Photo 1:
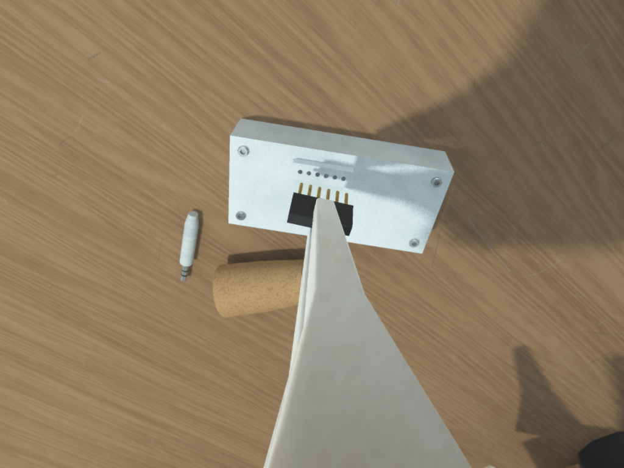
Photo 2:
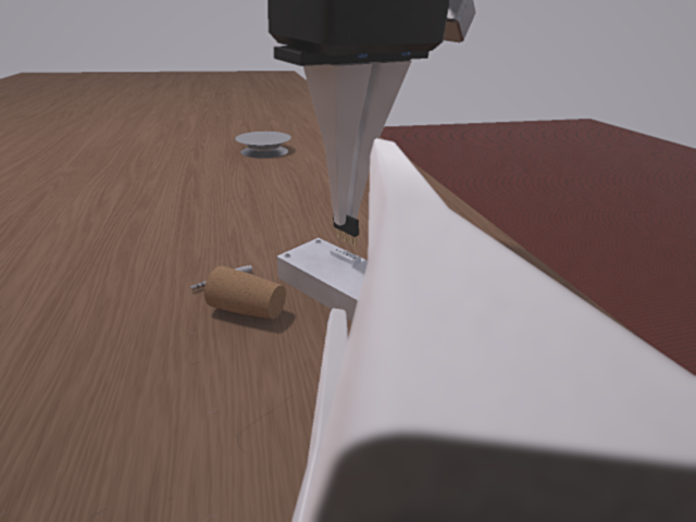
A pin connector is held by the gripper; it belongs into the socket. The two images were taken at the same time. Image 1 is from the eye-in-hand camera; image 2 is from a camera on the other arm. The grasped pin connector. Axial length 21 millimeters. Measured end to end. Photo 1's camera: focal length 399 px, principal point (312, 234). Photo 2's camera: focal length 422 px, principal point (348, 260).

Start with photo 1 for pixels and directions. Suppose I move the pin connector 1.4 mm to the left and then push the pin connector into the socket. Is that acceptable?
No. Tilt the pin connector's rear end 5.8° toward the viewer, pivoting on its leading end. Turn it 4.0° anticlockwise, as seen from its rear end. Then make that move, and slide it straight in.
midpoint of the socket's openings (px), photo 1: (321, 175)
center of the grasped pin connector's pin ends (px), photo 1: (324, 189)
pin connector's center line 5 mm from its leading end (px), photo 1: (323, 197)
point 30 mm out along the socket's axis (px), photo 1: (317, 217)
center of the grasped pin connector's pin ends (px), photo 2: (347, 241)
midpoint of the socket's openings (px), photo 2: (345, 253)
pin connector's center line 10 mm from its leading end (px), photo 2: (346, 229)
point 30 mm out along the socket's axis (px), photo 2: (346, 216)
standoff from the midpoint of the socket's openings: 10.6 mm
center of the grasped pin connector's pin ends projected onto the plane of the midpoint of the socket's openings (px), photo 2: (346, 254)
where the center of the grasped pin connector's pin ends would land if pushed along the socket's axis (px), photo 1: (325, 176)

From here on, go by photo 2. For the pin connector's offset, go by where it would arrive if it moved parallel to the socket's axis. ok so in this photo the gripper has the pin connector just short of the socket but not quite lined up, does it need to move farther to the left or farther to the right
farther to the left

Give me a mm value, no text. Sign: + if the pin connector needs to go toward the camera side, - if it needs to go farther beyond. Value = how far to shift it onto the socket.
-0.9

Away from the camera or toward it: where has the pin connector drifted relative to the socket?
Toward it

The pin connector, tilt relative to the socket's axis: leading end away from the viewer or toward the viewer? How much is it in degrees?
away, 3.9°
